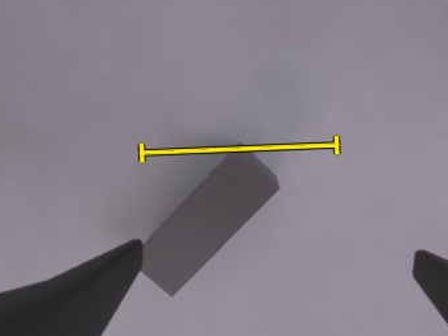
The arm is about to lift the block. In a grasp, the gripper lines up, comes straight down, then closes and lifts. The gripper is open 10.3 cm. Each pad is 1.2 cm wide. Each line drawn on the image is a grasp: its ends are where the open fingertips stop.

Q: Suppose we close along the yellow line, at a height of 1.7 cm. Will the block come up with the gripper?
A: No.
